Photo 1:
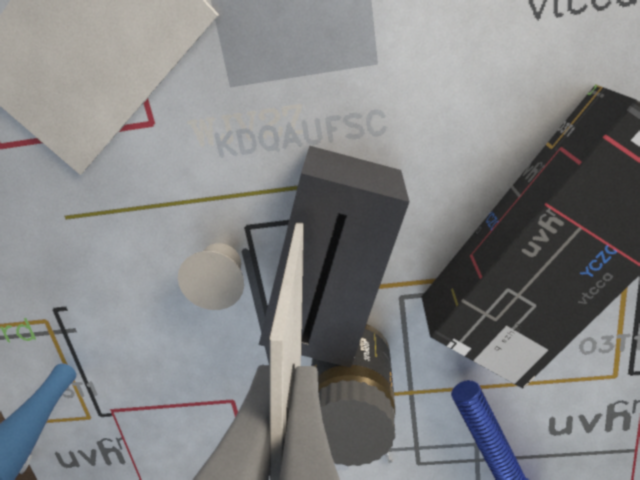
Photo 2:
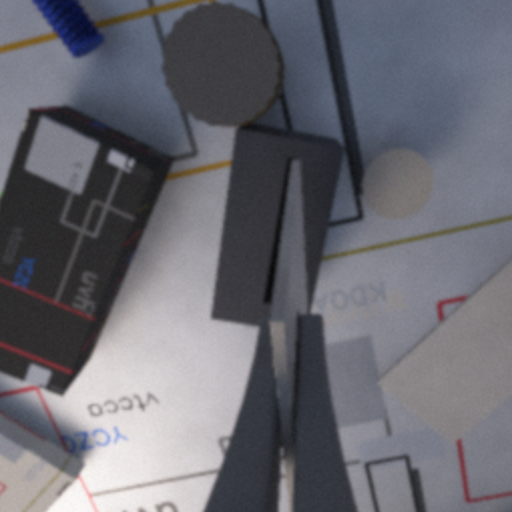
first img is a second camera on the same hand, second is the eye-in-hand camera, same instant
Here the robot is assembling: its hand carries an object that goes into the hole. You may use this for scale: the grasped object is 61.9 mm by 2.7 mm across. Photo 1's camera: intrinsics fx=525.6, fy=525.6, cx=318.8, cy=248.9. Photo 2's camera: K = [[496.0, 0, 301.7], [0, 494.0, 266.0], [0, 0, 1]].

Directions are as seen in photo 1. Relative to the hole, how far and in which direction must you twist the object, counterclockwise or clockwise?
Twist it 13° clockwise.
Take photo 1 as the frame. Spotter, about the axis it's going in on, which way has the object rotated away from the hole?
Counterclockwise
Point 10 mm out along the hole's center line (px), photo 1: x=320, y=295
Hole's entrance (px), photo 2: x=279, y=234
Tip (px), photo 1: x=298, y=300
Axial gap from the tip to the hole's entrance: 12 mm
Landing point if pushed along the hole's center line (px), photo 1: x=301, y=285
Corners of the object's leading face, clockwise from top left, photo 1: x=296, y=223, x=303, y=223, x=300, y=371, x=293, y=370
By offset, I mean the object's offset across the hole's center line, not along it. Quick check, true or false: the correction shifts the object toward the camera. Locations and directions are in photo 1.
True
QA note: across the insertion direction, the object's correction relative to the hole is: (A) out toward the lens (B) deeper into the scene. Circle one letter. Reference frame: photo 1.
A
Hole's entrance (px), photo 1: x=322, y=282
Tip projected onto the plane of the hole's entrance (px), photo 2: x=300, y=229
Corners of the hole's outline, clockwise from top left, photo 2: x=288, y=156, x=296, y=158, x=271, y=304, x=263, y=302
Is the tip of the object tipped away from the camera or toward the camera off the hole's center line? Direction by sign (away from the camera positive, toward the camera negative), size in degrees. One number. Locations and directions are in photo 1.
10
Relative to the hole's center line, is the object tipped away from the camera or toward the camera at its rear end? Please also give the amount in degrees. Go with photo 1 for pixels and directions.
Toward, 10°
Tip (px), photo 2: x=300, y=238
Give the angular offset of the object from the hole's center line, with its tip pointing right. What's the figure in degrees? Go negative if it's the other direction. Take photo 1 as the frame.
-2
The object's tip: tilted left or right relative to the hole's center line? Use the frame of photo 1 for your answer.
Left
